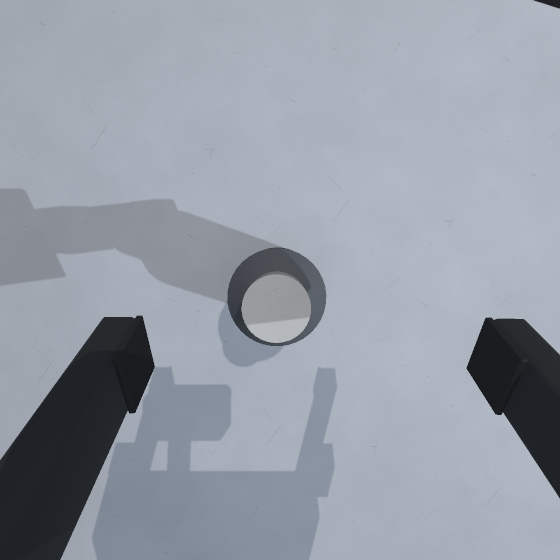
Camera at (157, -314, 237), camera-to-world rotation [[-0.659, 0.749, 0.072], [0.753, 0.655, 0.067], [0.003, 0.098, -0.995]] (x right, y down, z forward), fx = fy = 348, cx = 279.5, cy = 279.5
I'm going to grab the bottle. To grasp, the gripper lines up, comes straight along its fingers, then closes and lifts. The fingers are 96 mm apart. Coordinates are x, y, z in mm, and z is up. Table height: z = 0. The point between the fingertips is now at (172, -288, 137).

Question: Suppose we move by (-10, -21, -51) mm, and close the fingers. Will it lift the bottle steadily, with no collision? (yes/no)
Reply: yes

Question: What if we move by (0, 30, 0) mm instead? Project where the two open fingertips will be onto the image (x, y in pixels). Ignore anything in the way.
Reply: (227, 406) and (546, 408)

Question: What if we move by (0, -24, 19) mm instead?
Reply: (39, 298) and (447, 300)
